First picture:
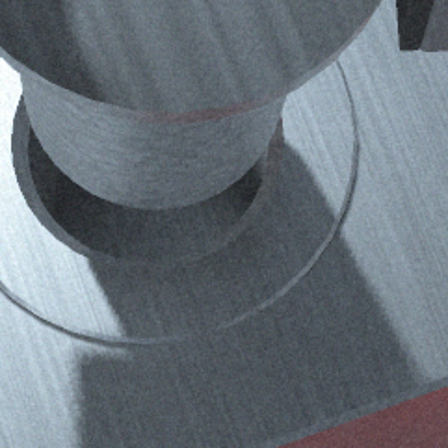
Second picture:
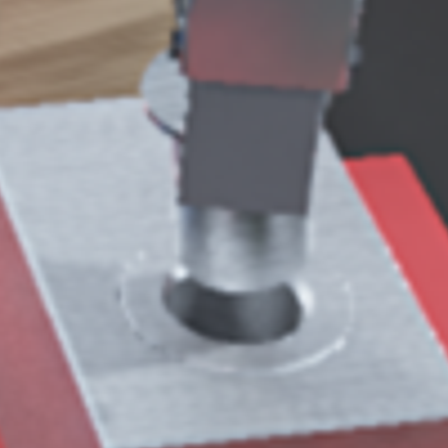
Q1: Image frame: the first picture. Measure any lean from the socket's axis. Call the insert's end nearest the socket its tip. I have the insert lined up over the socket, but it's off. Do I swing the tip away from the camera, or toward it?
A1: Toward the camera.

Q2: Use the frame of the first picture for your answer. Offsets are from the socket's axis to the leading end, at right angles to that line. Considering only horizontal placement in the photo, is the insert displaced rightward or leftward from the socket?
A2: It's displaced rightward.

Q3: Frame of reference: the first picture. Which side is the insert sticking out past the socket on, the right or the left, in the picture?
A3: right

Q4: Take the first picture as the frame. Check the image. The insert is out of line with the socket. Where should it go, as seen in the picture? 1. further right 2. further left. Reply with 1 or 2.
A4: 2

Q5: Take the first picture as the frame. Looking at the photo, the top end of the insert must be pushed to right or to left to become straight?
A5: left

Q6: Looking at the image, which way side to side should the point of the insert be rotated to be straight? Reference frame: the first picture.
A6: Right

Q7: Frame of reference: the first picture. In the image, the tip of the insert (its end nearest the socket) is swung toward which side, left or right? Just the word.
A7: left
